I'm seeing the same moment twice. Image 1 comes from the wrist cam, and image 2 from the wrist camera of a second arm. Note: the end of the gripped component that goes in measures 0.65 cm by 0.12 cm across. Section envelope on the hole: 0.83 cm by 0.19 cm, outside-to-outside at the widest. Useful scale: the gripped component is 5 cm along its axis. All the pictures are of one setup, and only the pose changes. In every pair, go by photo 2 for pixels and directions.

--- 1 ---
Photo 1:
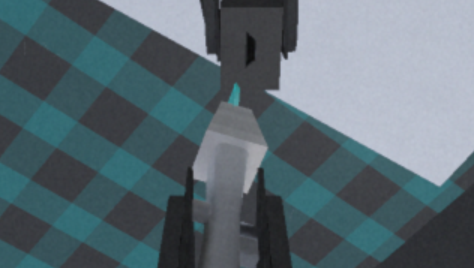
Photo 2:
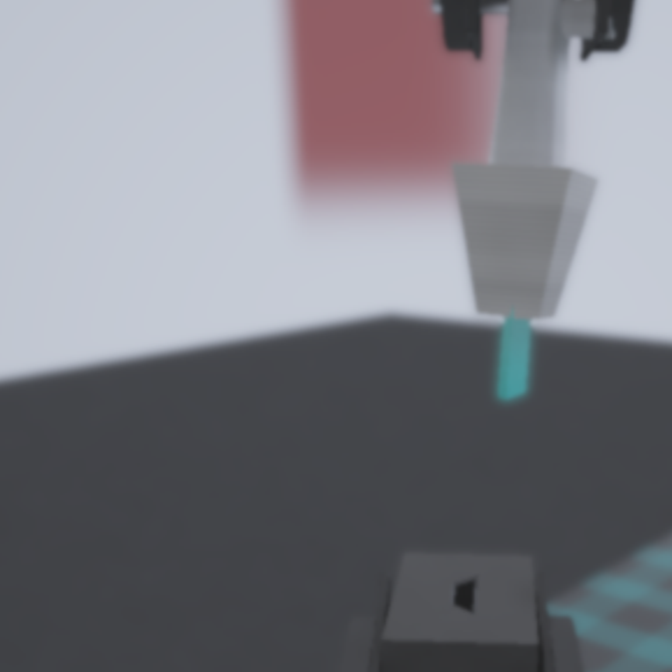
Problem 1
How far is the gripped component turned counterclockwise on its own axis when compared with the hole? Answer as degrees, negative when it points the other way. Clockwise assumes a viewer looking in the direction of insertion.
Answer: -17
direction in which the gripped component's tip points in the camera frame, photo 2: [-0.07, 0.99, 0.14]
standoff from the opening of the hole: 19.3 mm

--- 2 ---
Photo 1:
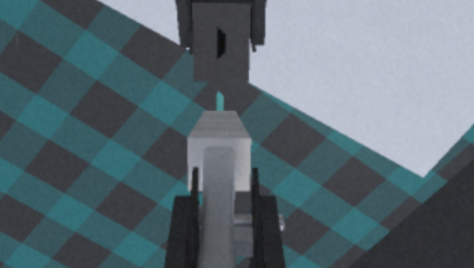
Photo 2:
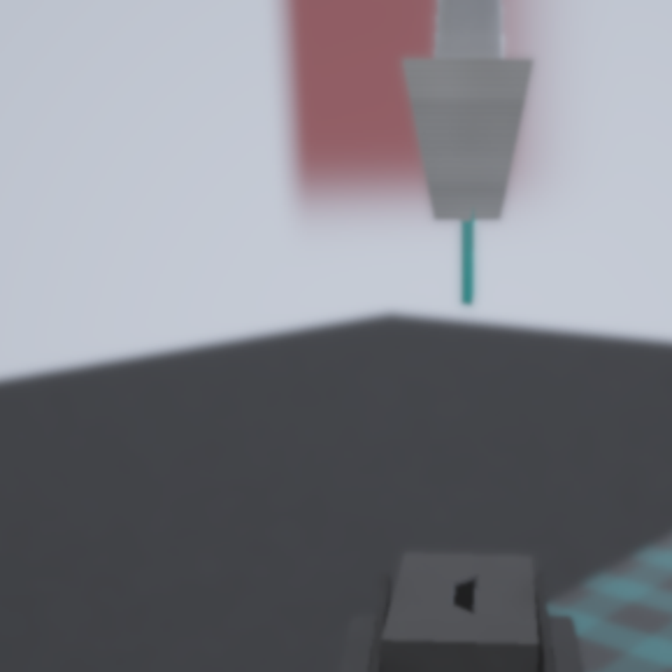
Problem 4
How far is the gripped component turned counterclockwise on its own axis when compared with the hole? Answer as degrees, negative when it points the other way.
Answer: 0
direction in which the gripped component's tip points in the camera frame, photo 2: [-0.01, 0.98, 0.22]
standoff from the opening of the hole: 27.9 mm

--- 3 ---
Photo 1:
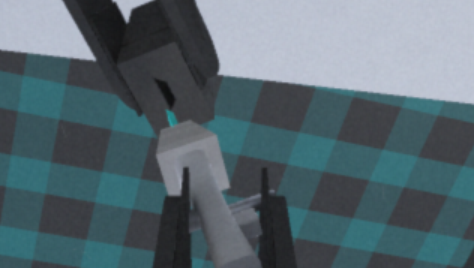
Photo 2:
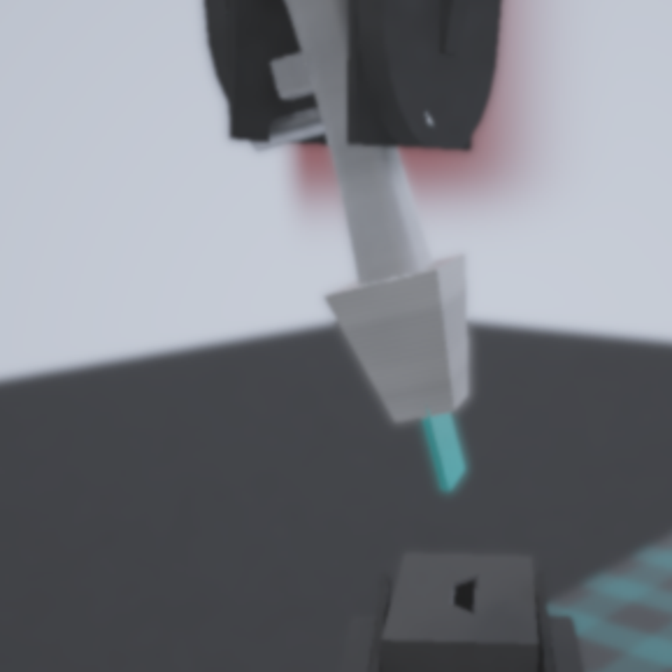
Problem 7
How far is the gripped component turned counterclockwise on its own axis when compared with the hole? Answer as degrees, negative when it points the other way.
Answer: -11
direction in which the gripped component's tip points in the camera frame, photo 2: [0.24, 0.95, 0.21]
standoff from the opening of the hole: 10.7 mm

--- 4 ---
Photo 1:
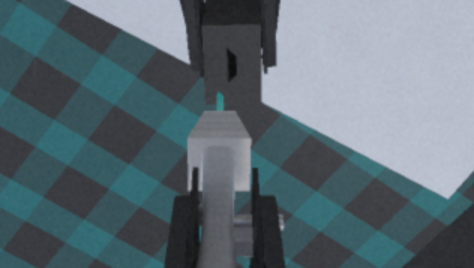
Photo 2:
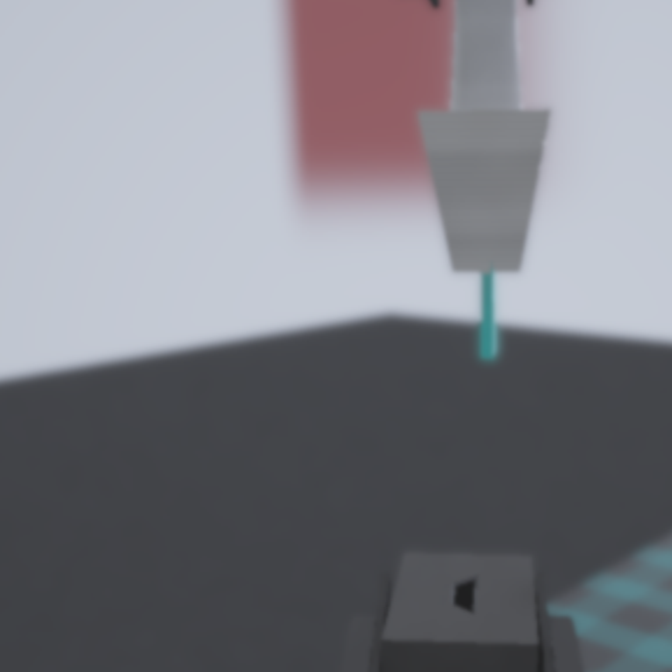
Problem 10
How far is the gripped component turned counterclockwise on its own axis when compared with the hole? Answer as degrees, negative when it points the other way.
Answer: -2
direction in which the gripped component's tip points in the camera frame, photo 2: [0.01, 0.98, 0.19]
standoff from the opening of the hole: 23.7 mm

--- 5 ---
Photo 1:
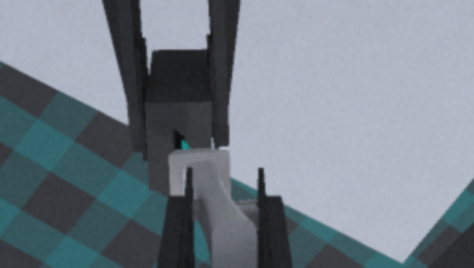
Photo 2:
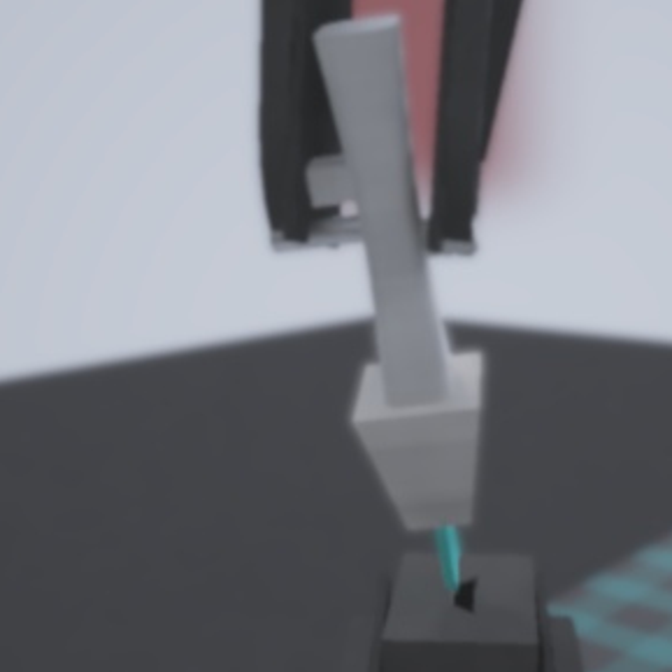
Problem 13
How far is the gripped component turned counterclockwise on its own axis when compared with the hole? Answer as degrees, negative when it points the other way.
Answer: 0
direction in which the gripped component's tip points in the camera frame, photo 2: [0.13, 0.88, 0.45]
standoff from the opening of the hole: 1.7 mm
